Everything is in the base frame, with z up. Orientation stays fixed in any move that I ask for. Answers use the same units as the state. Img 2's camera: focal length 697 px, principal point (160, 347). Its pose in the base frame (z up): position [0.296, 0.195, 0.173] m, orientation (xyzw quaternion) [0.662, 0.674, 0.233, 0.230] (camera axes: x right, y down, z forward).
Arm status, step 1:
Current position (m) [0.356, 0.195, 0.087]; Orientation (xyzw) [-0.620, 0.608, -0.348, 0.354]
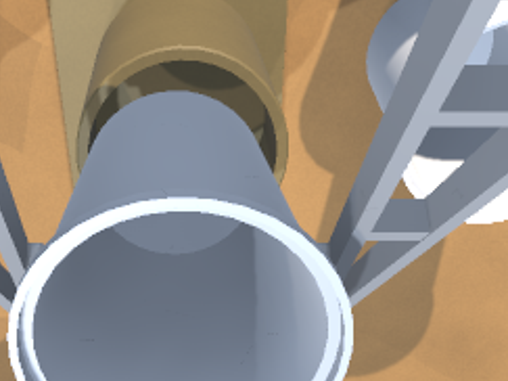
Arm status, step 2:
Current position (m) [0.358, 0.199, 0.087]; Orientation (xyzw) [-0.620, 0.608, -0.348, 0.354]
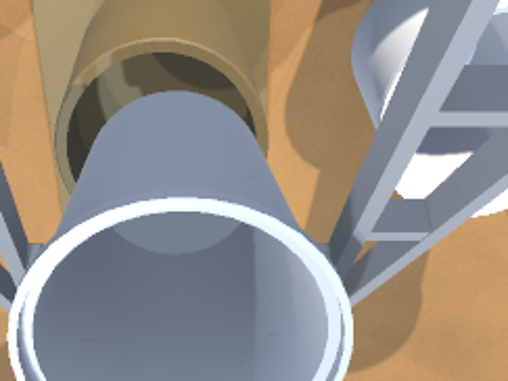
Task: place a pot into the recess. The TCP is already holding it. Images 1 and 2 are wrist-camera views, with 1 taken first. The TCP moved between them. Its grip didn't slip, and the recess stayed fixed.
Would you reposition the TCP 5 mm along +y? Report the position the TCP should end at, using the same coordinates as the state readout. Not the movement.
[0.358, 0.204, 0.087]

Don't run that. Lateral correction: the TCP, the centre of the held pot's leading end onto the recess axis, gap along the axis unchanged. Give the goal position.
[0.358, 0.197, 0.087]

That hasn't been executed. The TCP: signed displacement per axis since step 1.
[0.002, 0.004, 0.000]
